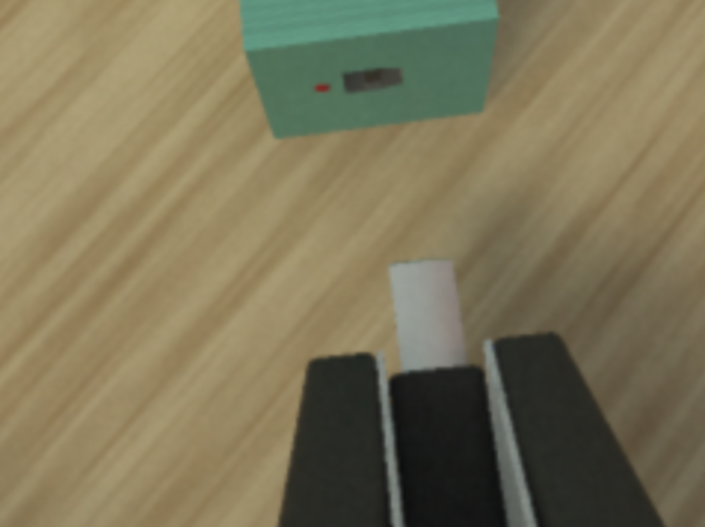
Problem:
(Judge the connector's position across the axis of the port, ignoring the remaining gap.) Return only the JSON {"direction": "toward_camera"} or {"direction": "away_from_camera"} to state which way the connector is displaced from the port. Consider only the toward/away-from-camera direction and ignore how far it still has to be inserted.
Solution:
{"direction": "toward_camera"}
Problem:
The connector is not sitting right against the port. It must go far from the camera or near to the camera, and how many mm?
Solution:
Far from the camera, by 3.6 mm.
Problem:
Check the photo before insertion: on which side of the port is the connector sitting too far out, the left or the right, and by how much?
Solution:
The right, 2.5 mm
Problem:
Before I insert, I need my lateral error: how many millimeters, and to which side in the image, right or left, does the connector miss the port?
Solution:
2.5 mm, right
